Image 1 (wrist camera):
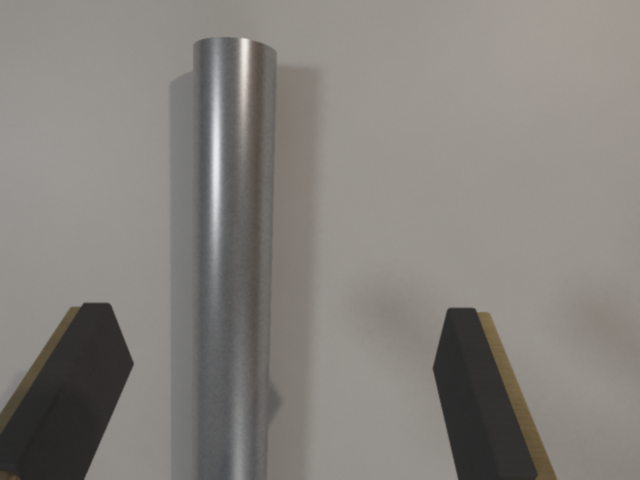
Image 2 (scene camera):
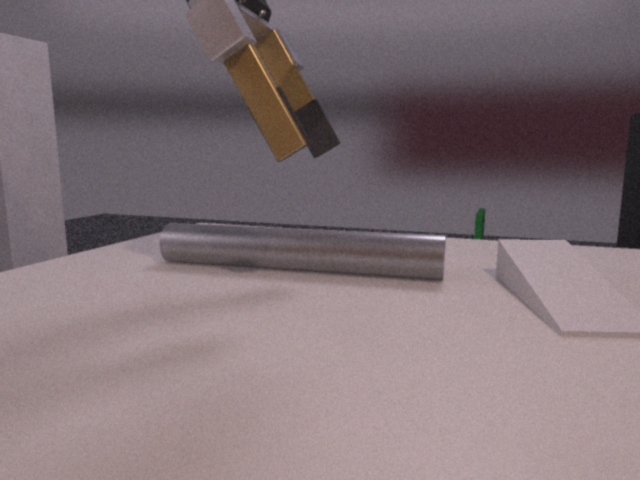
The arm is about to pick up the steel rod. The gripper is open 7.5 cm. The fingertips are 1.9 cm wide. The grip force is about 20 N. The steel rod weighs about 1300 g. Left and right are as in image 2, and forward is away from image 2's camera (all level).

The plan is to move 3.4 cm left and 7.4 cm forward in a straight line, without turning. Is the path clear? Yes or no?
Yes
